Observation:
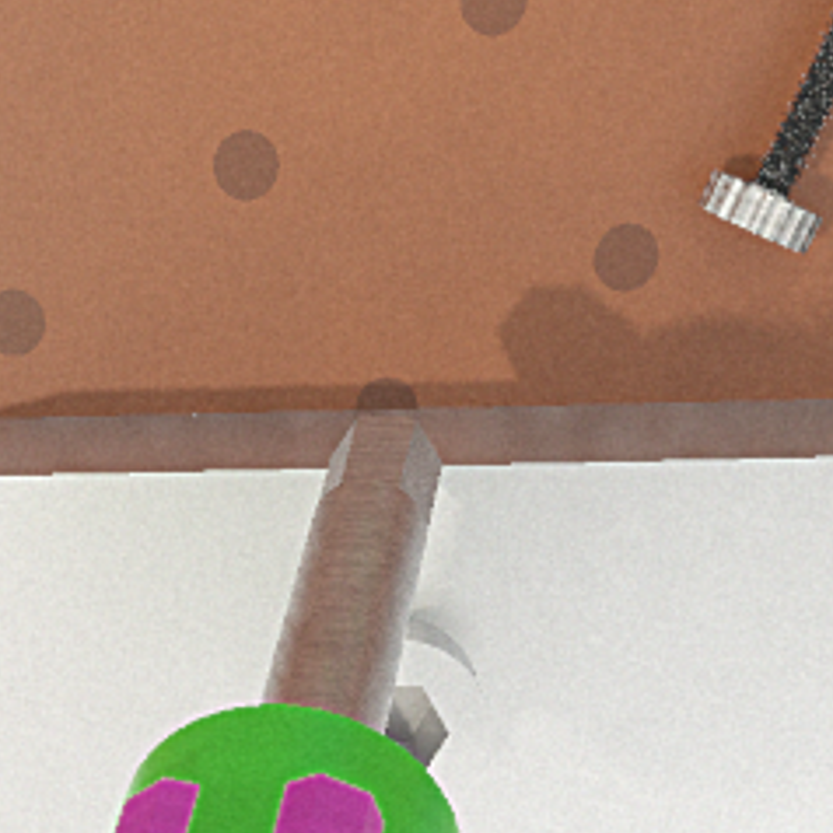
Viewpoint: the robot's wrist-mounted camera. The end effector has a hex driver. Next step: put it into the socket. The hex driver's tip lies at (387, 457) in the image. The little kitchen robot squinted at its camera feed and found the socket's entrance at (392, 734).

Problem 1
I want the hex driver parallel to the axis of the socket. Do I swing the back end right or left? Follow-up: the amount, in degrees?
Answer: 16° right
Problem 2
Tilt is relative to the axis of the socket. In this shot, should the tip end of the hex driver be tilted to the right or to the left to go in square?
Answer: It should be tilted to the left.
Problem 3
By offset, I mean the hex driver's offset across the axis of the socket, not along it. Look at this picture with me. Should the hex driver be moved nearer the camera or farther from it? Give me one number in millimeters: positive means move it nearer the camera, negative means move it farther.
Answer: -21.6 mm
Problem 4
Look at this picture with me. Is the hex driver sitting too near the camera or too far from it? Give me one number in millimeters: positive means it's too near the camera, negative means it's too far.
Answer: +21.6 mm
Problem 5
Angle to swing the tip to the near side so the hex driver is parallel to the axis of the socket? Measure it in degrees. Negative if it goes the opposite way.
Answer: -14
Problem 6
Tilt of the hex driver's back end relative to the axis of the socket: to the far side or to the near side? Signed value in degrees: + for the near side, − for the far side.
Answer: -14
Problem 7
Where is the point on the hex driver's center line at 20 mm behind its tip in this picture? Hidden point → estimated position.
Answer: (348, 611)
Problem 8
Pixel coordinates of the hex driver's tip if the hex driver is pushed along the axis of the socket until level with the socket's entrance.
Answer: (383, 446)
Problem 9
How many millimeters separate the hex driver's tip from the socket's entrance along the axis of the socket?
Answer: 3.6 mm
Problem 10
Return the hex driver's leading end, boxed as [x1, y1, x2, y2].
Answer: [342, 418, 432, 495]
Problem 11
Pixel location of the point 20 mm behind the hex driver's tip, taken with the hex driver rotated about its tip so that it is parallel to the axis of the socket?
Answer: (412, 525)
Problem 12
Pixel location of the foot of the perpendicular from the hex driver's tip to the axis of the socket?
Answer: (396, 750)
